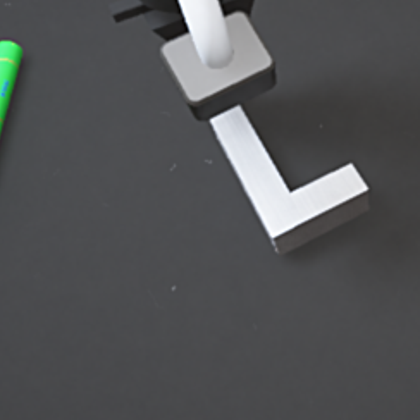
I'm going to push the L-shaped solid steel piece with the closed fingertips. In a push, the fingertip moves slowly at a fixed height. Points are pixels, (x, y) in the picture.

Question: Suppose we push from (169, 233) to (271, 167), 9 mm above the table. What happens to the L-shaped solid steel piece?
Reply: It slides, and turns clockwise by about 15° (seen from above).
